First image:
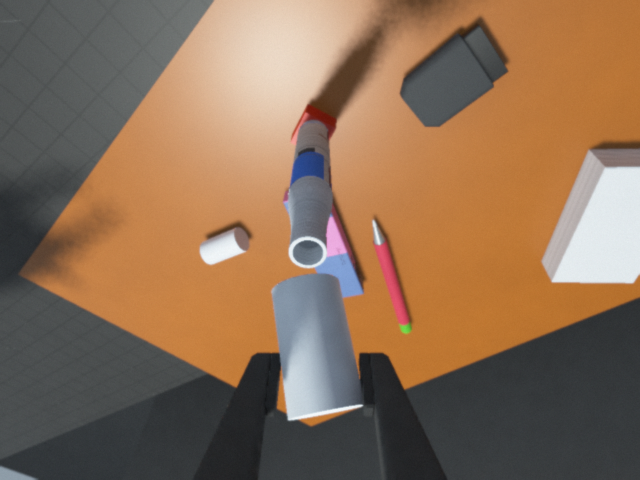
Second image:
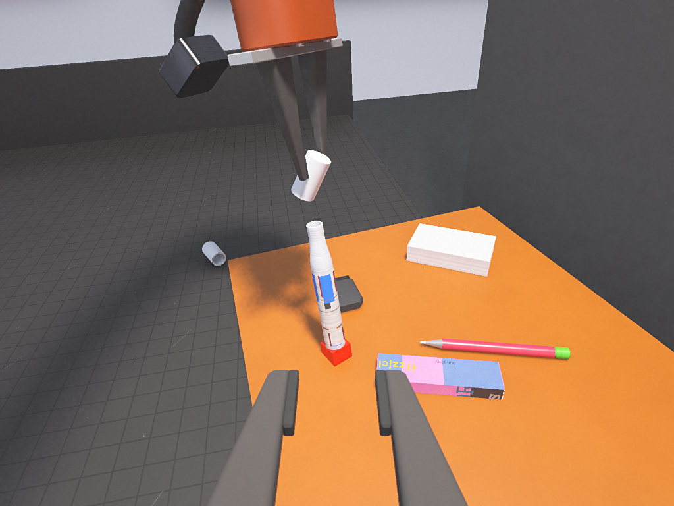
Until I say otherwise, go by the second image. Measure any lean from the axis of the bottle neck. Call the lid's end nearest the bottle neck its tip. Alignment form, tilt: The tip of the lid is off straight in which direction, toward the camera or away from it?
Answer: The tip is off straight by 10° away from the camera.
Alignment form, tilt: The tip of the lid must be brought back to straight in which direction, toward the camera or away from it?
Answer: The tip must be brought back 10° toward the camera.
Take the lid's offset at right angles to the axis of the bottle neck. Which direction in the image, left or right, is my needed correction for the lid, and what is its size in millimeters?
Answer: Right, 4.9 mm
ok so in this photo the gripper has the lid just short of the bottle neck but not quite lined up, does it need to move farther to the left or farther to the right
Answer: farther to the right
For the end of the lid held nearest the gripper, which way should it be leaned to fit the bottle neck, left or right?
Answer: left
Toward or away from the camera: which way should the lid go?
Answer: Toward the camera
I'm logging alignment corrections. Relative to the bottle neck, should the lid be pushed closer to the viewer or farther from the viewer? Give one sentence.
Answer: It should be pushed closer to the viewer.
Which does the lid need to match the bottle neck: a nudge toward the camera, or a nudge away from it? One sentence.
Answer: It needs a nudge toward the camera.
